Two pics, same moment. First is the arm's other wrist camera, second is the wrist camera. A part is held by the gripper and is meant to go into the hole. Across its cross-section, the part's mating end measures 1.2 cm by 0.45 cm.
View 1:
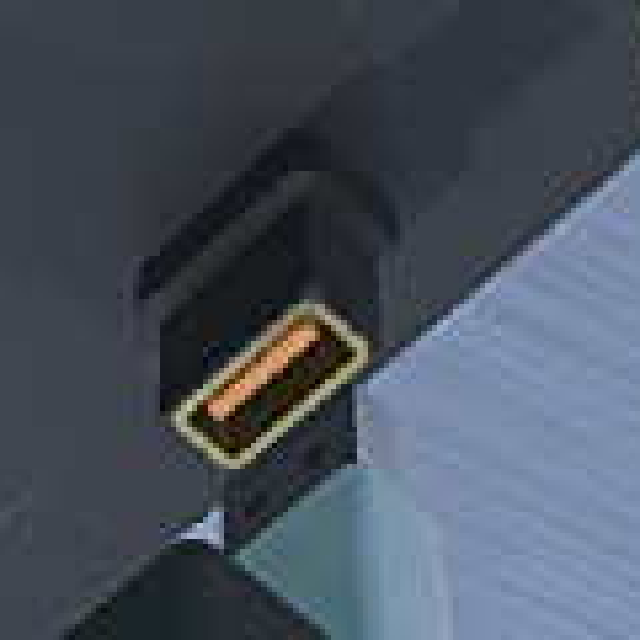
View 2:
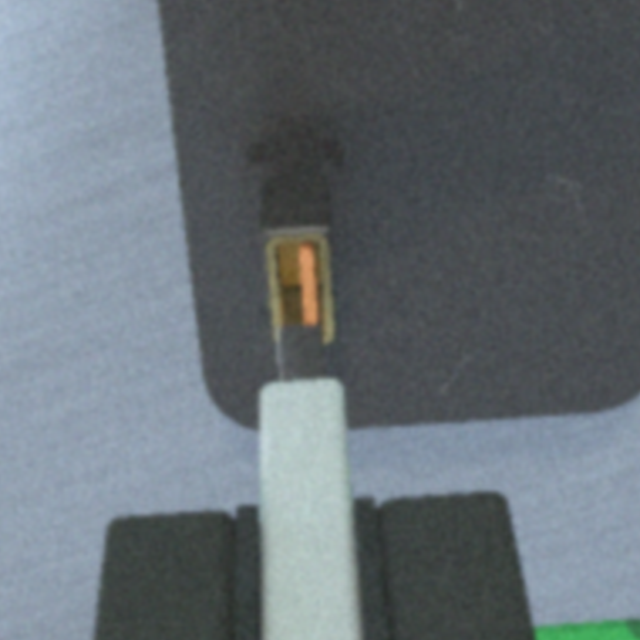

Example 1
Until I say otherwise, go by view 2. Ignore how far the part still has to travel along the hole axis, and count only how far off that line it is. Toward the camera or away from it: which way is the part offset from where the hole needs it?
Away
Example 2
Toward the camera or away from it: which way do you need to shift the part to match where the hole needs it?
Toward
